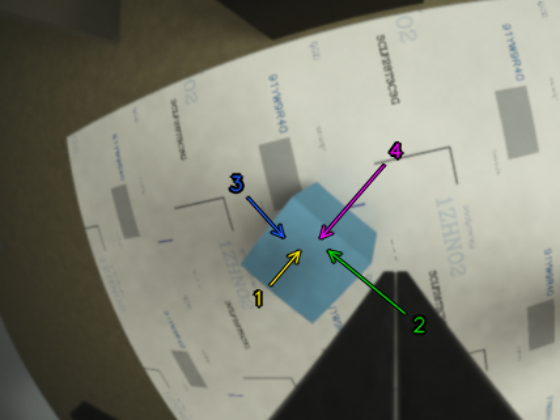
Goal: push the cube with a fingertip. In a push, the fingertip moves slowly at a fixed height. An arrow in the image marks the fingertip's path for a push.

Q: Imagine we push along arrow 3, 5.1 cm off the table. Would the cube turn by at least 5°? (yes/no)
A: no
